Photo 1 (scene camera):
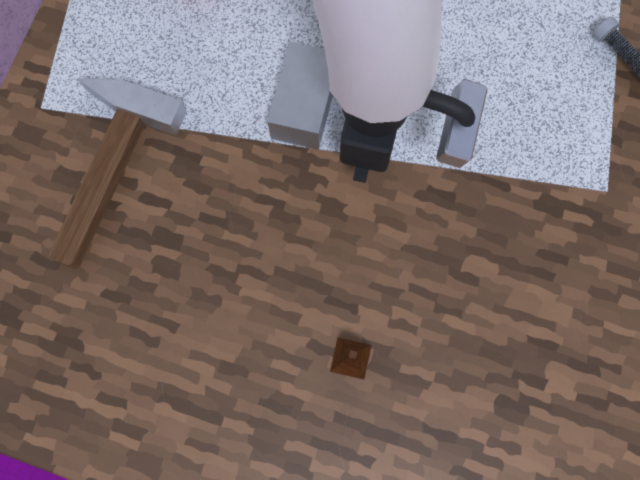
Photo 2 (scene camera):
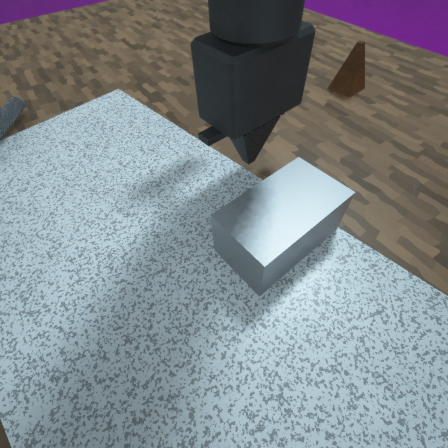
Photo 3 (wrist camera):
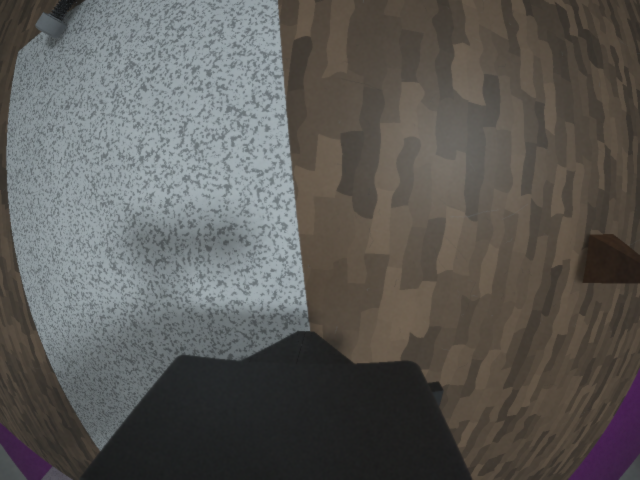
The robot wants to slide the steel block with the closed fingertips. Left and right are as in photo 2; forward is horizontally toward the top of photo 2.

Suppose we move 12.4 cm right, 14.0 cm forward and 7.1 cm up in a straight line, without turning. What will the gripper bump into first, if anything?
Nothing
